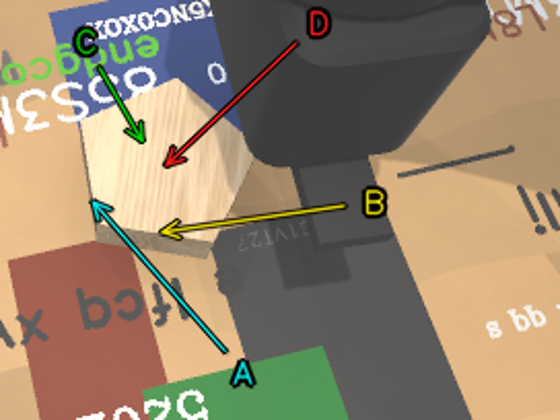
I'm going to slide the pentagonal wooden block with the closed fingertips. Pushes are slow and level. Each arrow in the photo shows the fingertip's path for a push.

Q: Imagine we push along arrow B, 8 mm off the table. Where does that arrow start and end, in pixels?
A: From (344, 205) to (162, 232)

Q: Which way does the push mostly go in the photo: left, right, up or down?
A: left

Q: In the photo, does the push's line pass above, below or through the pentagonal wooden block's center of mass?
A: Below it

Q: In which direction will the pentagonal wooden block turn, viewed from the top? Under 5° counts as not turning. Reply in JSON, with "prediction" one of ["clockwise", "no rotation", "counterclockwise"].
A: {"prediction": "clockwise"}
